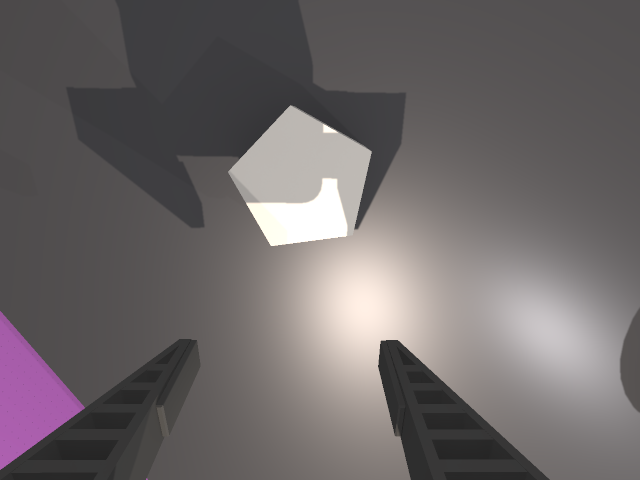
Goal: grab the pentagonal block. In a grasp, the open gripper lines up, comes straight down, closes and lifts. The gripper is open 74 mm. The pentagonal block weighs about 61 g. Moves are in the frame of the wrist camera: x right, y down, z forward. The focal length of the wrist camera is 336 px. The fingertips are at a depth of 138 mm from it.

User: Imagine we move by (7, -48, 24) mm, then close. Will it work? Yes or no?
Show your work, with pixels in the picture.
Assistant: Open fingertips: (231, 236) and (383, 238)
Their height above the table: 22 mm
Way in: clear.
The fingers overlap it by 4 mm from their tips.
Width at the pads: 43 mm
Once gripped, the pads press on it about 20° from head-on.
Weight: about 61 g
Center of mass: (303, 179), 24 mm horizontally from the middle of where it's gripped
The pads can hold that.
Answer: Yes

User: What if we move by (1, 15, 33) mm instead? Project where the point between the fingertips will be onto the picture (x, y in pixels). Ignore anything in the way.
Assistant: (297, 360)

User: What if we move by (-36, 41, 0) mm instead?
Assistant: (202, 453)

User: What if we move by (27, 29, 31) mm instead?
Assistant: (349, 390)
